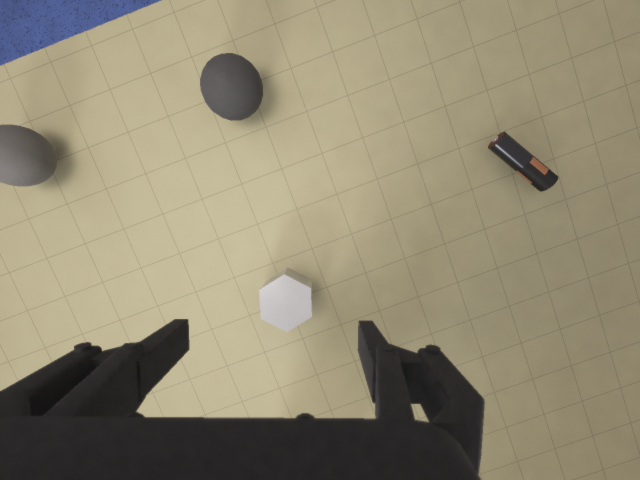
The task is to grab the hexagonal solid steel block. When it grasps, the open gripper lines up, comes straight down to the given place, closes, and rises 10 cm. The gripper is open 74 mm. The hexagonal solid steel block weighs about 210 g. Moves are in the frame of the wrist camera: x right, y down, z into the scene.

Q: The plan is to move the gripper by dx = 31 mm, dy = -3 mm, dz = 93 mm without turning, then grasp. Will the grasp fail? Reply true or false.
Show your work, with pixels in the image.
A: Open fingertips: [283, 292] and [383, 292]
Their height above the table: 7 mm
Way in: a finger hits the hexagonal solid steel block at [280, 308].
Answer: true
